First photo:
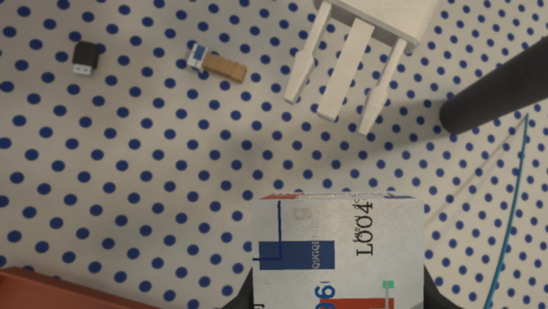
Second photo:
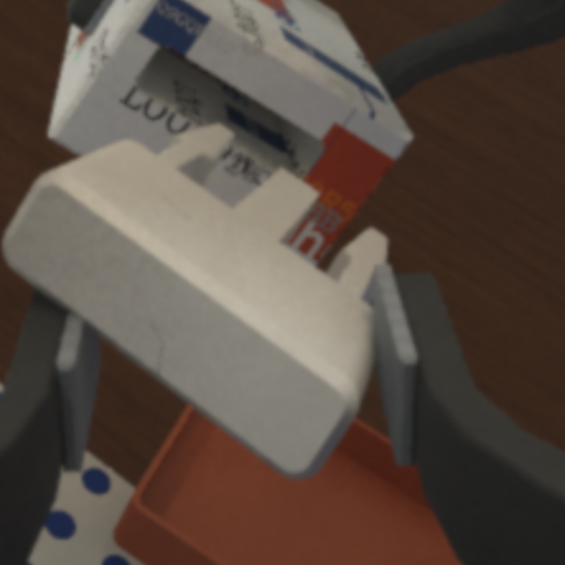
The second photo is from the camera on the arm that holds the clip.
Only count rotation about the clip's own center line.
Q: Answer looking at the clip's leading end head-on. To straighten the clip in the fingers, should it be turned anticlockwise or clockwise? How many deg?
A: 33° clockwise

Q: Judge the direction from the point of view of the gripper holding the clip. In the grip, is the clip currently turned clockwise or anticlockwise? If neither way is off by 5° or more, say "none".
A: Clockwise

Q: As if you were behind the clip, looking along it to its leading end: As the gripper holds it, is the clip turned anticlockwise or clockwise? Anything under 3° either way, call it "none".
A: Clockwise

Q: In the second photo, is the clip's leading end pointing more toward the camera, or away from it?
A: Away
